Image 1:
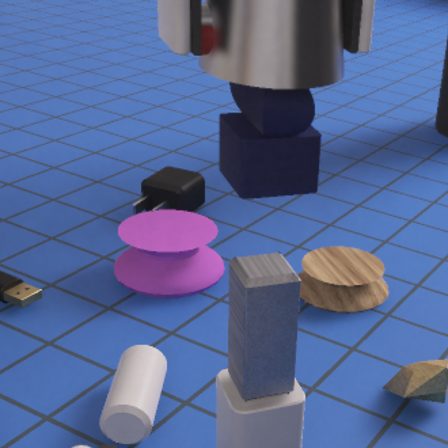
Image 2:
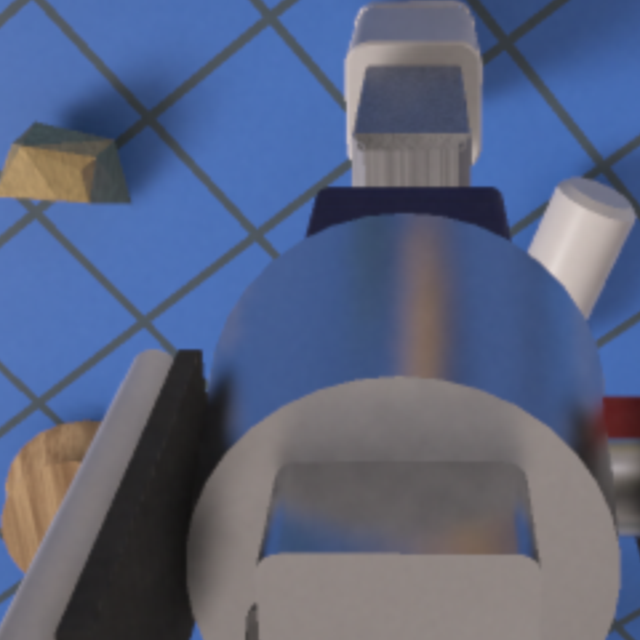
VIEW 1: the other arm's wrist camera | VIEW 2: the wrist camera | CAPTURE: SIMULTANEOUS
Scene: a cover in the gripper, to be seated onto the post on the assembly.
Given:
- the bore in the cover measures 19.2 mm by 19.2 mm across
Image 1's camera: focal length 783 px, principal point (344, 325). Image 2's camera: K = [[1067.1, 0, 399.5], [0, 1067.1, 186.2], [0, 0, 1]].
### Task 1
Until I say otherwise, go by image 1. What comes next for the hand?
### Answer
It's lined up and straight, so guide it straight on.
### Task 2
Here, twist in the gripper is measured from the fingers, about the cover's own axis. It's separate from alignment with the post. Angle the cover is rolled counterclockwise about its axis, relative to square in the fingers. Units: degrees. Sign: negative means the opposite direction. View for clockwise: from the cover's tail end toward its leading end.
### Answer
0
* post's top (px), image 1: (264, 265)
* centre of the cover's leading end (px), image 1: (267, 181)
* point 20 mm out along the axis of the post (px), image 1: (266, 204)
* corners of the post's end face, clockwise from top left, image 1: (232, 256), (280, 251), (297, 273), (247, 280)
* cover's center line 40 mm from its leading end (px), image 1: (272, 35)
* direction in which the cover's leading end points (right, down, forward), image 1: [-0.09, 0.85, 0.53]
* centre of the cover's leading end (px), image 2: (409, 271)
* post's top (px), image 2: (411, 194)
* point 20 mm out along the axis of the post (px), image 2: (410, 248)
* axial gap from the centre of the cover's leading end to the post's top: 2.71 cm
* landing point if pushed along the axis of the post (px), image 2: (411, 194)
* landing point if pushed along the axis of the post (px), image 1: (264, 265)
